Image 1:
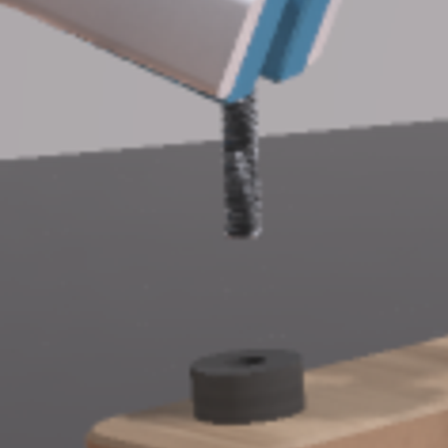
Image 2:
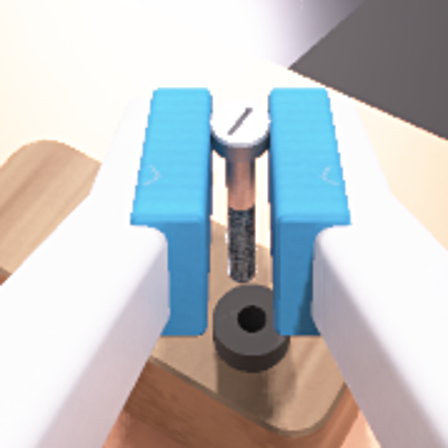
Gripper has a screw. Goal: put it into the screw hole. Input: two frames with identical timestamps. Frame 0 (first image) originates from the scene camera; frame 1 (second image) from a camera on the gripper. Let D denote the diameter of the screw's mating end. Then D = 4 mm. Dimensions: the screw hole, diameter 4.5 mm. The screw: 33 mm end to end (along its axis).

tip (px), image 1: [242, 236]
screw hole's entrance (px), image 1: [246, 361]
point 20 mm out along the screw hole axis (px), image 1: [232, 180]
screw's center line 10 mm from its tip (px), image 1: [240, 145]
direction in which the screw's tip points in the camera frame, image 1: [-0.01, 0.98, 0.18]
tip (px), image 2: [241, 272]
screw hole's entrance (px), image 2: [251, 319]
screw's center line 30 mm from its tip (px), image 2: [240, 137]
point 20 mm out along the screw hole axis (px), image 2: [252, 249]
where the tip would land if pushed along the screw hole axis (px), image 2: [241, 318]
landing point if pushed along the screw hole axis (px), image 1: [251, 358]

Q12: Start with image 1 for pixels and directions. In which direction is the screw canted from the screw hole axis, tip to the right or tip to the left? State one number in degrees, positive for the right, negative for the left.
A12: -2.5

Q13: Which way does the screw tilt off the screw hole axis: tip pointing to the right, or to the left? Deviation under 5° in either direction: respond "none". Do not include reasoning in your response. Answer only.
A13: none

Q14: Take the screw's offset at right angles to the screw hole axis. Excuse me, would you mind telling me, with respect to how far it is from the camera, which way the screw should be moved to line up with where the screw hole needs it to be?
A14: Nearer the camera

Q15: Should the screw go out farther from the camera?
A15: No

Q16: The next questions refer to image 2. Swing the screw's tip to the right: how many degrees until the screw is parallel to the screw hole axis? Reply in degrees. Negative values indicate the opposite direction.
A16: -0.4

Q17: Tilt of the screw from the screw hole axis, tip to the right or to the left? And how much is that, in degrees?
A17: right, 0.4°
